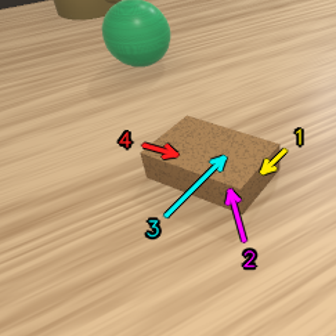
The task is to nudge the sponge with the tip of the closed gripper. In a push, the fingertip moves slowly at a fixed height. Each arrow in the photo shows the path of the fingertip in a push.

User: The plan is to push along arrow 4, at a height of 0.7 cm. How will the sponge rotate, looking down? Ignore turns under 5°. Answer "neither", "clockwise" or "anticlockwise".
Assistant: neither
